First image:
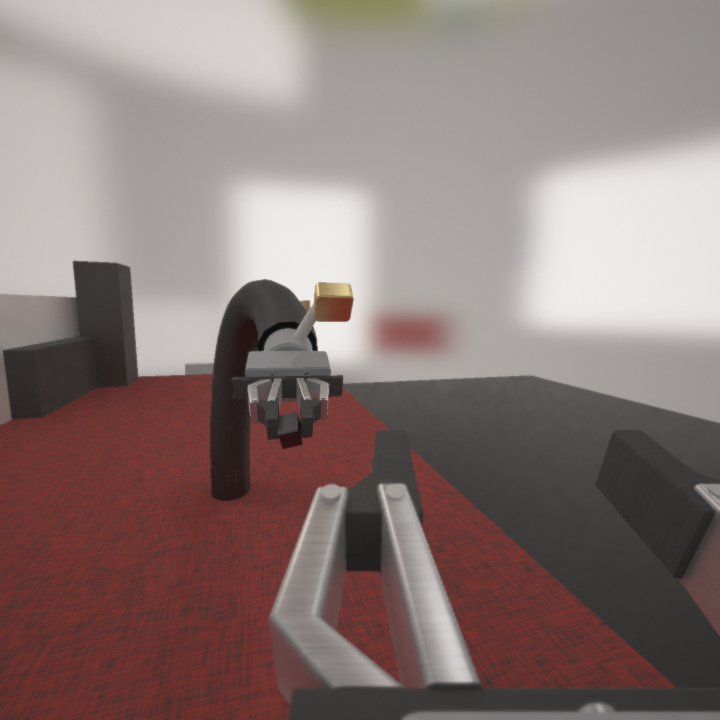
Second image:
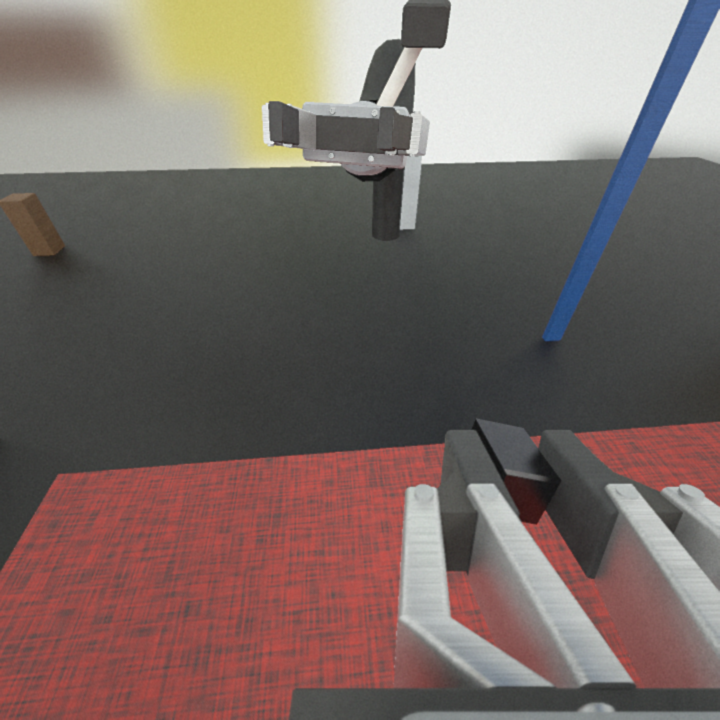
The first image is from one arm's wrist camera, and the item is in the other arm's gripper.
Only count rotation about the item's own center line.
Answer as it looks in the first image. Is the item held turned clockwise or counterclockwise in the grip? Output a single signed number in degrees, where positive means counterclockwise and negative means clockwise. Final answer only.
13
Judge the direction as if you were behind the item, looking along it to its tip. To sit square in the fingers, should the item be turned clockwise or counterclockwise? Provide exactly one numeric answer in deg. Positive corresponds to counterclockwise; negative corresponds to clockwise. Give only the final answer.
13
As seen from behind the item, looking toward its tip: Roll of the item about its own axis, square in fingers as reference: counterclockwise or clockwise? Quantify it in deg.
clockwise, 13°
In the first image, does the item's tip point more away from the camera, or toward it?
toward
